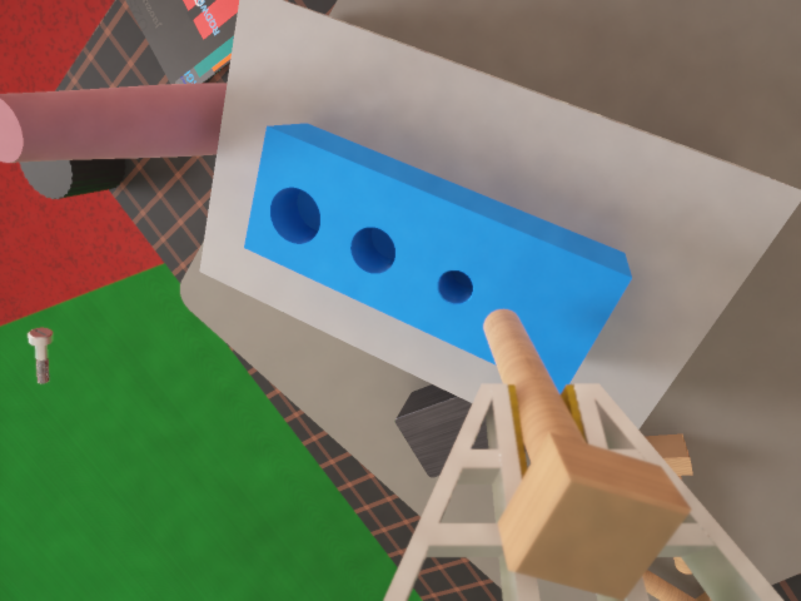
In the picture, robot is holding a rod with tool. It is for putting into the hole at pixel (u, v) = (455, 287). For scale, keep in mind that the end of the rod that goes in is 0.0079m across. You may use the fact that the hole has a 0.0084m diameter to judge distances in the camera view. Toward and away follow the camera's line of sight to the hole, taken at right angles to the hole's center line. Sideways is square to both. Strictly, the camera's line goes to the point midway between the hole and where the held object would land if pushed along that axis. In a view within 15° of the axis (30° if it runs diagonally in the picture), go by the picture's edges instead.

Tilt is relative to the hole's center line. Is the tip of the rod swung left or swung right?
It's swung left.
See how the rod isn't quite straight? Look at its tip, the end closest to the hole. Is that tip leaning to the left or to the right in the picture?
Left
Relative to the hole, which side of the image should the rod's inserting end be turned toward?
Right
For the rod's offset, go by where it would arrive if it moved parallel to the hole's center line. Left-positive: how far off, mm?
-13 mm
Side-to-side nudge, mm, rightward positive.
-13 mm
